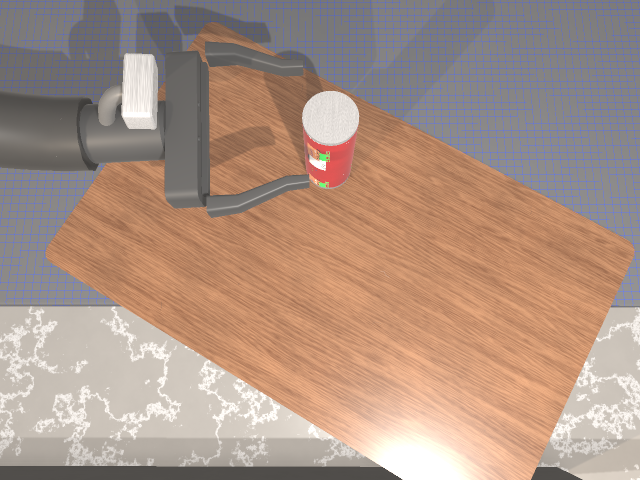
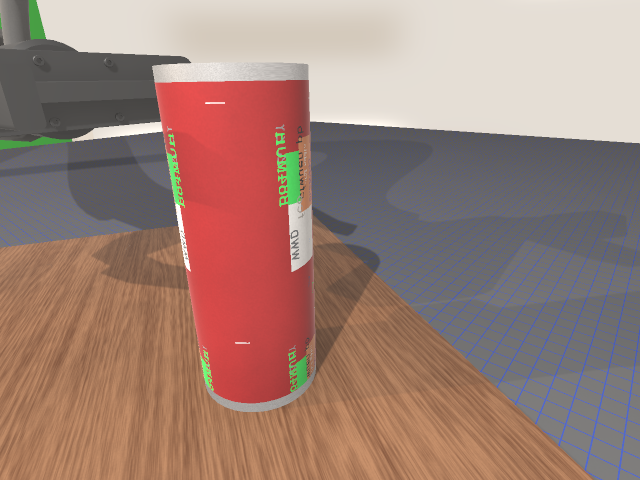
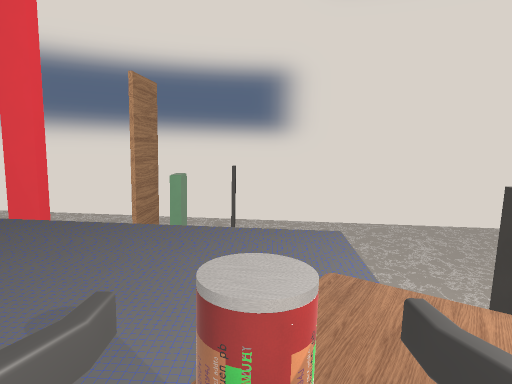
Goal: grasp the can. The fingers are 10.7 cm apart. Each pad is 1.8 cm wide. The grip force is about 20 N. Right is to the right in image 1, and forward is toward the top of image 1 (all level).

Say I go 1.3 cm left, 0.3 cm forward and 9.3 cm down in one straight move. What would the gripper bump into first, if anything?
Nothing
